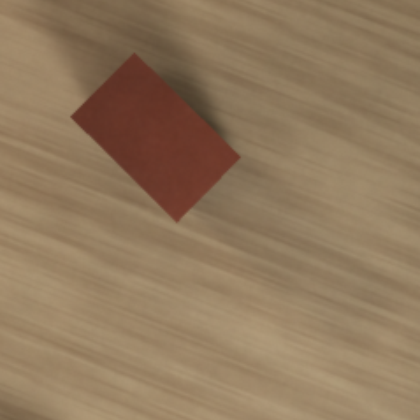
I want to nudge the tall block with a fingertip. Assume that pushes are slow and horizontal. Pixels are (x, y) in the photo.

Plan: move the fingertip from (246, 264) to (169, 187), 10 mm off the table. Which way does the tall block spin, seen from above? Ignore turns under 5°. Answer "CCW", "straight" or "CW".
CW
